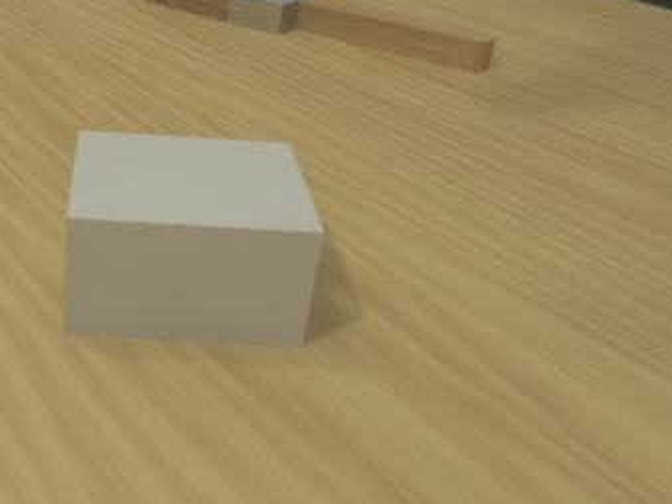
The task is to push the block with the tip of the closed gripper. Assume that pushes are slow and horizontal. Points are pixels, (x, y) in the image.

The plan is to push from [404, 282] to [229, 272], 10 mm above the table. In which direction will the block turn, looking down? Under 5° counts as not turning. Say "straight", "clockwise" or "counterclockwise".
clockwise

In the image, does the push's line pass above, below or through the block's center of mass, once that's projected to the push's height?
Below it

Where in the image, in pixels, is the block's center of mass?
[183, 232]

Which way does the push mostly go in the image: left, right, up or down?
left
